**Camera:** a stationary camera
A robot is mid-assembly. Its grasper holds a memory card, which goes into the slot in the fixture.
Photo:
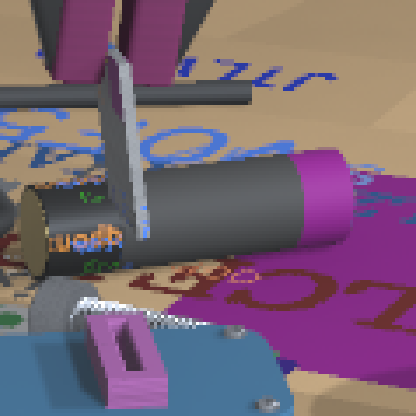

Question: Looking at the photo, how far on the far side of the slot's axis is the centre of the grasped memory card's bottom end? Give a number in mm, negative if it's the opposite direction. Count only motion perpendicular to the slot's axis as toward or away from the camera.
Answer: 0
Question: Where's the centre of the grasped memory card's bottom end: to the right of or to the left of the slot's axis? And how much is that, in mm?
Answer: 0 mm
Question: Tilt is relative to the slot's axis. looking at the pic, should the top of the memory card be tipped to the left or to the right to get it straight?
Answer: right
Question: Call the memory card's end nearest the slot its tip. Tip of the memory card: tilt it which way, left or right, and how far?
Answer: 8.1° to the left
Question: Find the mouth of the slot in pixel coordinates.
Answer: [126, 344]
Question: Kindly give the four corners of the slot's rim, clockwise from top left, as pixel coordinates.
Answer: [109, 321], [124, 320], [142, 369], [127, 370]
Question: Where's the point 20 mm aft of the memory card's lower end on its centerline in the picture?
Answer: [116, 111]
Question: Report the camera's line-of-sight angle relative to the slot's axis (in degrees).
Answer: 68.6
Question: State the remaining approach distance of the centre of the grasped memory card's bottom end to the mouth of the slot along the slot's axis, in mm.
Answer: 24 mm
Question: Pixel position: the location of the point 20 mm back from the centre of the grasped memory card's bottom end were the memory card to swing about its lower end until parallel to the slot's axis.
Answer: [132, 109]
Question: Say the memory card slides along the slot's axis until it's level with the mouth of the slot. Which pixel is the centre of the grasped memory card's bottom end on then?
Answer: [125, 344]
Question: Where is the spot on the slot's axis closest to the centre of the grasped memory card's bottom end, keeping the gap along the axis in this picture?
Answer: [129, 218]
